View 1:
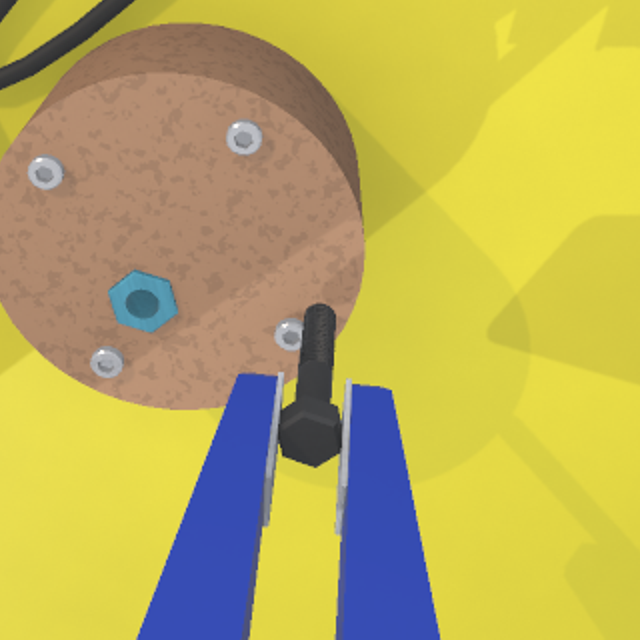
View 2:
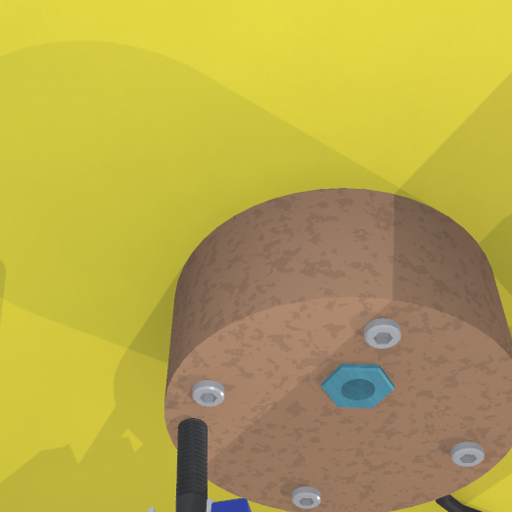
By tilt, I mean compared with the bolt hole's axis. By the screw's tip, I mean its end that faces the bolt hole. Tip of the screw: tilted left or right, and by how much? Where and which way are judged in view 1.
Right by 2.6°

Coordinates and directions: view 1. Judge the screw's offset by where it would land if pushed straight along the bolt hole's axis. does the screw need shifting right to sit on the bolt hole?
no

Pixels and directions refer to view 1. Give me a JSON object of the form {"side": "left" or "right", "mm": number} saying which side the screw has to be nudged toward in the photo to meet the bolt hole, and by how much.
{"side": "left", "mm": 33}

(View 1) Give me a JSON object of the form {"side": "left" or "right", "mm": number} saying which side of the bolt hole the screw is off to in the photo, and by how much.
{"side": "right", "mm": 33}
